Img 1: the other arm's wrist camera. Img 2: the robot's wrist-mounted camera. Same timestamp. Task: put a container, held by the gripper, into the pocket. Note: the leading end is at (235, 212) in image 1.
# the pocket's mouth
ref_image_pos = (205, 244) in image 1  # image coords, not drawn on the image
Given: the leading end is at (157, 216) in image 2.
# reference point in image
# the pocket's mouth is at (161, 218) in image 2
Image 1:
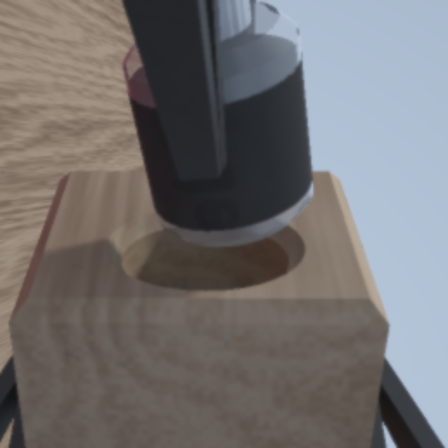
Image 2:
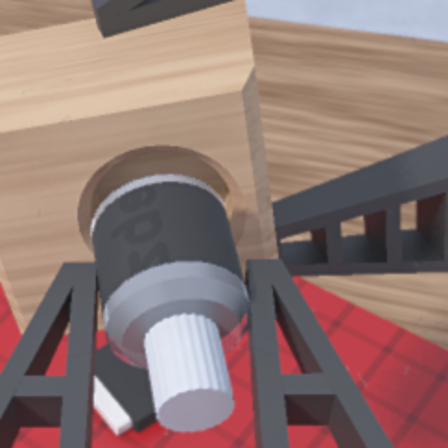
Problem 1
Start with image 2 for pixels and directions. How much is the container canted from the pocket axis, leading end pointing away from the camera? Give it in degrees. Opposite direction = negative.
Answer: -9
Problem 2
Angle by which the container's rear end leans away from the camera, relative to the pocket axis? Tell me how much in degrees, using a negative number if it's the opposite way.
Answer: 9
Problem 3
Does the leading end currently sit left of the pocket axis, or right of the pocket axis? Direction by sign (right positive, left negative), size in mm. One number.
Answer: -0.7
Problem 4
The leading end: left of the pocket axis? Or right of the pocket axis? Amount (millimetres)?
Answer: 0.7 mm left
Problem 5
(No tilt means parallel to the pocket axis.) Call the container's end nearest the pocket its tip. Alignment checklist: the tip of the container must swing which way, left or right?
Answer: right
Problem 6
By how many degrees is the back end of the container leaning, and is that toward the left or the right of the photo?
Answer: 9°, toward the right.
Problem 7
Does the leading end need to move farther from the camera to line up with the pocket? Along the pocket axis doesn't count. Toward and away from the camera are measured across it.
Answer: yes
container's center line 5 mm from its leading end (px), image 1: (230, 177)
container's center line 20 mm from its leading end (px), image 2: (177, 318)
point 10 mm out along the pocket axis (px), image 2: (161, 258)
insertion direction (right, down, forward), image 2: [0.03, -0.70, 0.71]
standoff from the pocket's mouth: 4.7 mm
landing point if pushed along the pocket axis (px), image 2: (157, 198)
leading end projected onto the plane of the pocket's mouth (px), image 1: (234, 245)
